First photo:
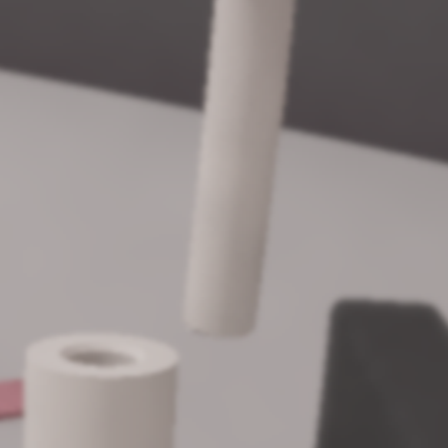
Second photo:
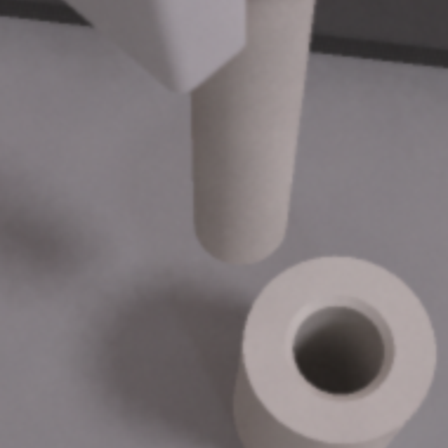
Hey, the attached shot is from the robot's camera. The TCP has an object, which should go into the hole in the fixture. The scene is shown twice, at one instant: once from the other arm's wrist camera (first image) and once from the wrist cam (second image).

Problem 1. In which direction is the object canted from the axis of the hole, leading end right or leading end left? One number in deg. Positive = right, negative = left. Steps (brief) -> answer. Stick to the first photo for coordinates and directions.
Leading end at x=218, y=326
50 mm back along its center line: x=249, y=56
If it were straight, that would be at x=229, y=52
The difference has a component of 19.3 px right
At about 5.71 px/mm, that's 19.3 / 5.71 = 3.4 mm
Its back end leans asin(3.4 / 50) = 4° that way, so its leading end points left
So: -4
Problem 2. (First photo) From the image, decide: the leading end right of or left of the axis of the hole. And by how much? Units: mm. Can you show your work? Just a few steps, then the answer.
Leading end at x=218, y=326, hole at x=102, y=354
Gap along the axis ≈ 7.7 mm
Pushed straight in, it lands at x=216, y=367
Its miss has a component of 114.7 px right
Scale that way ≈ 5.39 px/mm
Offset = 114.7 / 5.39 = 21.3 mm
So: Right, 21.3 mm
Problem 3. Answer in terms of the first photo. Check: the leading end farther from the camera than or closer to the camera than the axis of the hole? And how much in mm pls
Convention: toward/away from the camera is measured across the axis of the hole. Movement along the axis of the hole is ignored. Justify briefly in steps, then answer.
The first photo: leading end at x=218, y=326, hole at x=102, y=354
The second photo: leading end at x=239, y=225, hole at x=339, y=347
Let g be the gap along the axis, d the offset away from the first photo's camera, and s the offset to the right in the first photo
s ≈ 21.3 mm
In the first photo it looks 5.6 mm out along the axis: 0.96 g + 0.28 d - 0.01 s = 5.6
In the second photo it looks 10.2 mm out along the axis: 0.29 g - 0.95 d + 0.12 s = 10.2
Solving: g = 7.7 mm, d = -5.7 mm
So: Closer, 5.7 mm
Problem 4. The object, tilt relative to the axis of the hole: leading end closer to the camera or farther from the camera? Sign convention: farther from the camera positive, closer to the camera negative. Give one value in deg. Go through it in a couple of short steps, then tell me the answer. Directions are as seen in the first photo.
If it were straight, the object would be seen about 75° from end-on
It's seen about 71° from end-on
Its back end leans 75 - 71 = 4° closer to the camera, so its leading end points farther from the camera
So: 4
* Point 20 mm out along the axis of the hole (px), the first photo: x=105, y=250
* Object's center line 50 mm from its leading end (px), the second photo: x=250, y=16
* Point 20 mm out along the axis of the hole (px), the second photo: x=357, y=307
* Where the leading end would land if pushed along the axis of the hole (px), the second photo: x=237, y=243
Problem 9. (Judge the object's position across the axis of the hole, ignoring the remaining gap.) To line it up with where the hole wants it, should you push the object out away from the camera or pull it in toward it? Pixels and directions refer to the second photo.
Pull in
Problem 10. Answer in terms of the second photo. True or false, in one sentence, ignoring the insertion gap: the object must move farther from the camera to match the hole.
False, it must not move farther from the camera.
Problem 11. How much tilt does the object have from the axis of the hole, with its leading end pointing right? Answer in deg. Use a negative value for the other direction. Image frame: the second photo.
2
